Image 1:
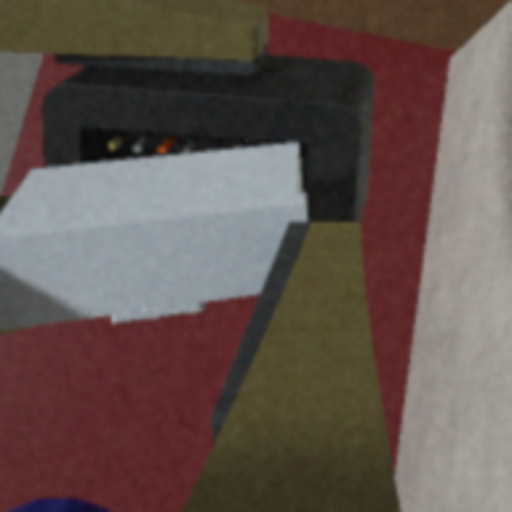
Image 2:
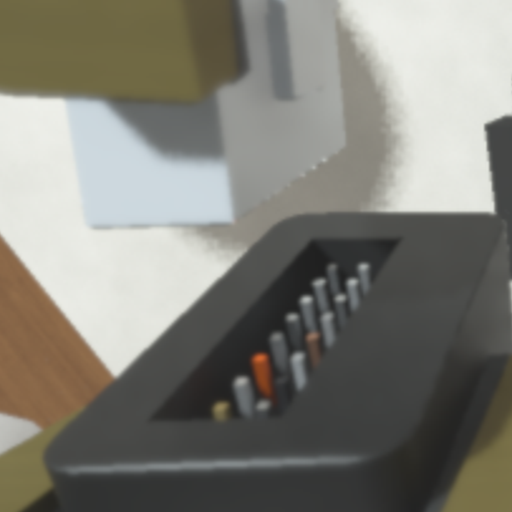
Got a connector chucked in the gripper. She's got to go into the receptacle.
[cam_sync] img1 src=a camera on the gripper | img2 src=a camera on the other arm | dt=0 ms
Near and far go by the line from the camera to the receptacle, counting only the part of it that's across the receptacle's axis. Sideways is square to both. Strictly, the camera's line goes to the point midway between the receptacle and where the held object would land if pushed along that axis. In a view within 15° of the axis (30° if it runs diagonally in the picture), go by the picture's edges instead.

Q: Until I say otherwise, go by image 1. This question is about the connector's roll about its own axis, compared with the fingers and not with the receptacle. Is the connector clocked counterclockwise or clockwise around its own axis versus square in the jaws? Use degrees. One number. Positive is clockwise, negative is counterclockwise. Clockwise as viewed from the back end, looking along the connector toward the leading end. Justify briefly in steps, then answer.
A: Across its leading end, its midline runs from (39,205) to (301,176)
Square in the fingers, that would run from (38,199) to (301,181)
So it's rolled about 3° counterclockwise
Final answer: -3
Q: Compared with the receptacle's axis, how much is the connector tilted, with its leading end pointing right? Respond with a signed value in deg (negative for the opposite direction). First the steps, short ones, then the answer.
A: Leading end at (174,190)
10 mm back along its center line: (160,235)
If it were straight, that would be at (141,234)
The difference has a component of 18.1 px right
At about 10.42 px/mm, that's 18.1 / 10.42 = 1.7 mm
Its back end leans asin(1.7 / 10) = 10° that way, so its leading end points left
Final answer: -10
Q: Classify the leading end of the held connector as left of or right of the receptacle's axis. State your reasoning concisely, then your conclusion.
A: Leading end at (174,190), receptacle at (195,168)
Gap along the axis ≈ 11.9 mm
Pushed straight in, it lands at (206,148)
Its miss has a component of 13.2 px right
Scale that way ≈ 8.23 px/mm
Offset = 13.2 / 8.23 = 1.6 mm
Final answer: Right
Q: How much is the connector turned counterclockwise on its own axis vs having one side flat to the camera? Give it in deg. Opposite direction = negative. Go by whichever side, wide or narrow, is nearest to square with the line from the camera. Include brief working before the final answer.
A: Across its leading end, its midline runs from (39,205) to (301,176)
Square to the camera, that would run from (41,160) to (295,217)
So it's rolled about 22° counterclockwise
Final answer: 22
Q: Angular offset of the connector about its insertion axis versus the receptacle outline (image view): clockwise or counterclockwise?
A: counterclockwise
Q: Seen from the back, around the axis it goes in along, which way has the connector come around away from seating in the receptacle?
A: Counterclockwise
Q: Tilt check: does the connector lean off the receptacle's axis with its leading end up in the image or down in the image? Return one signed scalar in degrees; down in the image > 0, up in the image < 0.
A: -1
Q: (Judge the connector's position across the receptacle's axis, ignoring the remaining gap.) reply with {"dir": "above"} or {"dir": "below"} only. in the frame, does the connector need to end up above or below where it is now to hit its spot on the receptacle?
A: {"dir": "below"}
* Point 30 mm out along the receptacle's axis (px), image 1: (93,305)
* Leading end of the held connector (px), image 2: (244,180)
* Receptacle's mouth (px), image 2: (299,312)
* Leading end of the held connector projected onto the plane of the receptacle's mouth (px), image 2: (273,304)
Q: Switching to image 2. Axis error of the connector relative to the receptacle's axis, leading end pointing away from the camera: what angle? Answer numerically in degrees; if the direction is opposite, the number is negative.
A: -9
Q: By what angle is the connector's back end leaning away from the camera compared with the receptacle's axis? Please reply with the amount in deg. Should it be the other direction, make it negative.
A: 9
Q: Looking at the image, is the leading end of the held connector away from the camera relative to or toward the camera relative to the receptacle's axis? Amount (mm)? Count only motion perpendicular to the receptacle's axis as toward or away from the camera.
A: Away, 2.5 mm
